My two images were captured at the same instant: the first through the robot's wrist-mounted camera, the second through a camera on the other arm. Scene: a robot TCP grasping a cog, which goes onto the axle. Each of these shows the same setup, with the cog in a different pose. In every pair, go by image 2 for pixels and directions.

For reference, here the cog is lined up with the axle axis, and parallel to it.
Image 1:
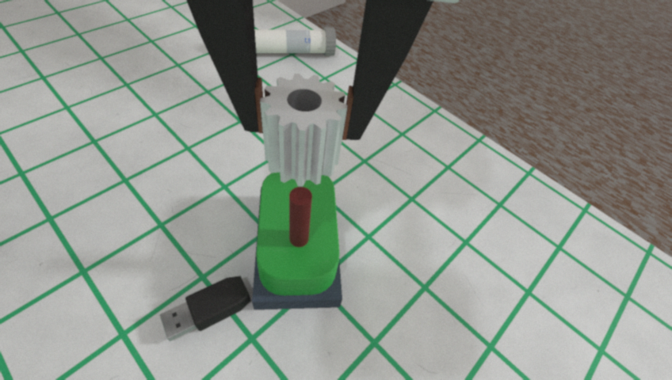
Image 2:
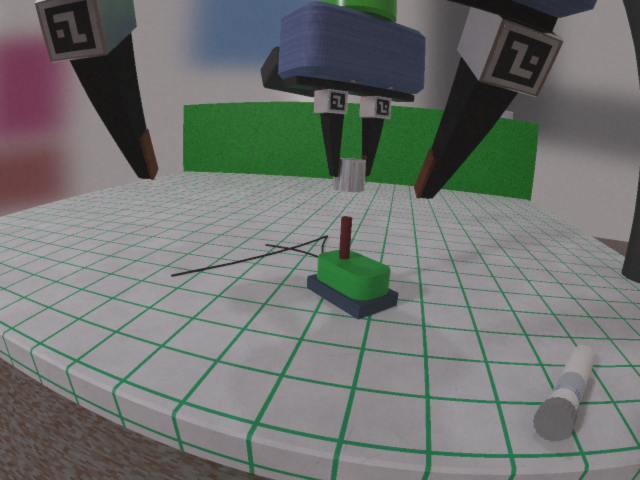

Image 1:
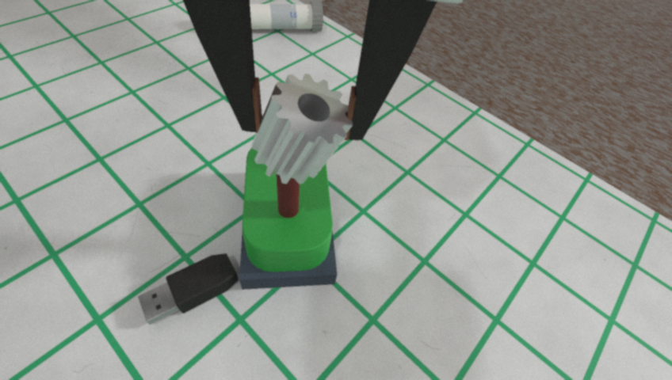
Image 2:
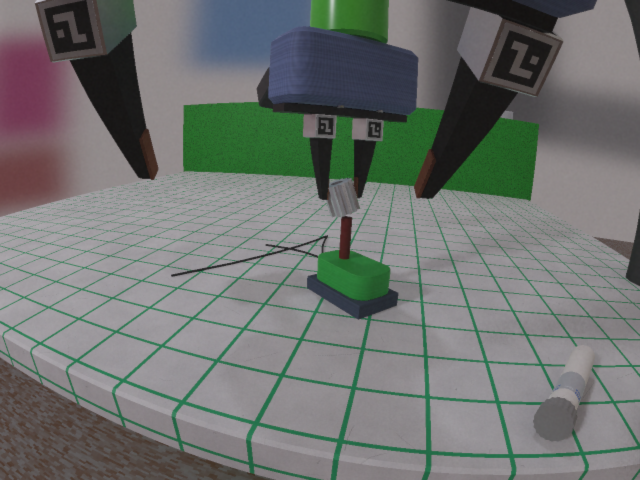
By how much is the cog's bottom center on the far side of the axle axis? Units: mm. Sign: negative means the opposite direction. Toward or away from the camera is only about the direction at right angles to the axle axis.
1.7
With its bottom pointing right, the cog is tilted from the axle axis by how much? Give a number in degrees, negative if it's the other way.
19
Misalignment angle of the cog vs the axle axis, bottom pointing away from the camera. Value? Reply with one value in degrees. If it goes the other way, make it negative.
5
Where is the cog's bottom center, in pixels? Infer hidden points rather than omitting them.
(345, 211)

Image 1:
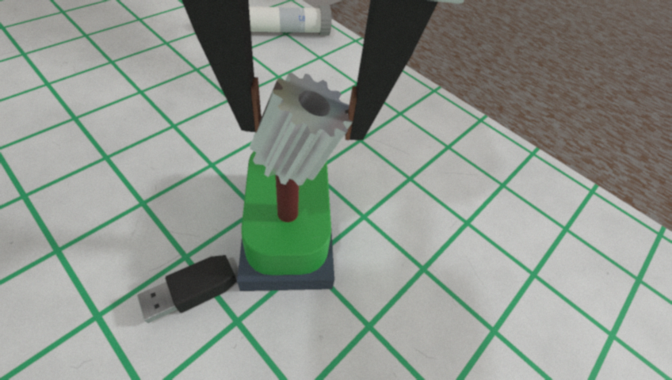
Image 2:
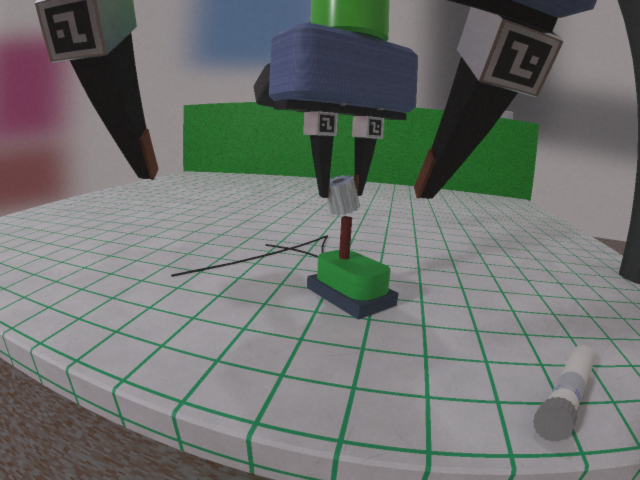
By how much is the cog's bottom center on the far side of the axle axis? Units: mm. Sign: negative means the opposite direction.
2.1
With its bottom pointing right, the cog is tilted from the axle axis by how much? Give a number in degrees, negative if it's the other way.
16
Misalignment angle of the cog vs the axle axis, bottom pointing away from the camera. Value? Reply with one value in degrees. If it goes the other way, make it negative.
12
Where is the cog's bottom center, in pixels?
(345, 209)

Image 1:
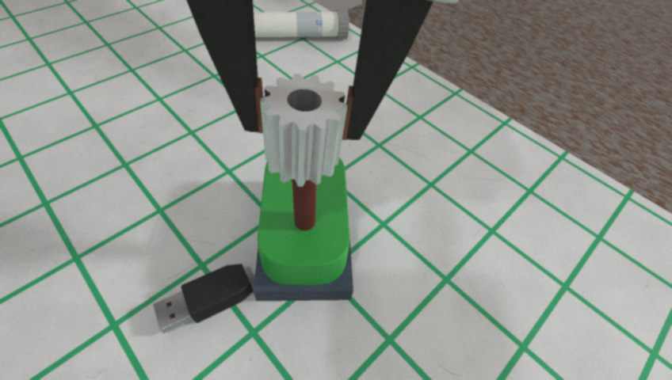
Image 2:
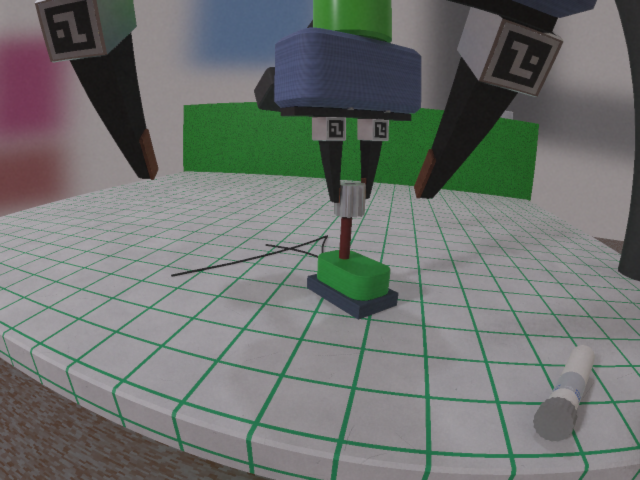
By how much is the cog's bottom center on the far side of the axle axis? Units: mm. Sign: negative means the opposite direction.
-1.1
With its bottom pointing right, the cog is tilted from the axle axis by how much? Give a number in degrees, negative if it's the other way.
2
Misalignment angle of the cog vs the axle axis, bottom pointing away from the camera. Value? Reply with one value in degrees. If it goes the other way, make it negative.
1
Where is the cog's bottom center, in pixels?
(349, 214)

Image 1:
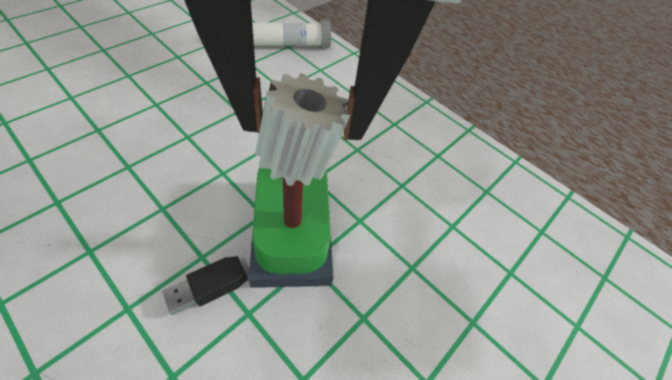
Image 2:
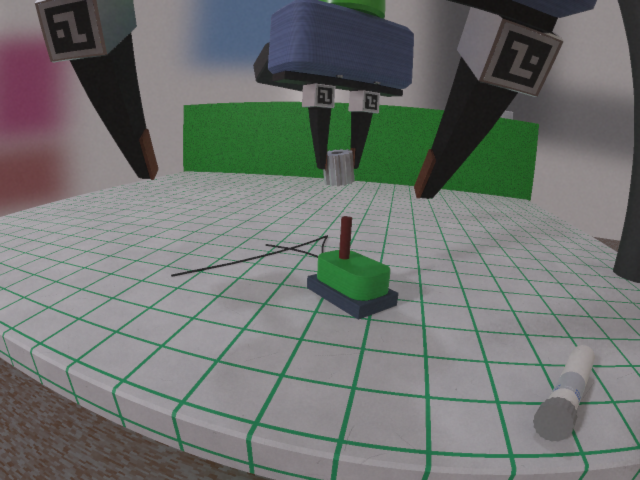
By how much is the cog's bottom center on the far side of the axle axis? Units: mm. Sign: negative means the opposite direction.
9.0
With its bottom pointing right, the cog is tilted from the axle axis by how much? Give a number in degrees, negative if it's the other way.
8
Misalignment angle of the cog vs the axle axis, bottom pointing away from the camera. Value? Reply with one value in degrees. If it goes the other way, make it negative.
9
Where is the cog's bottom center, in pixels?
(339, 181)
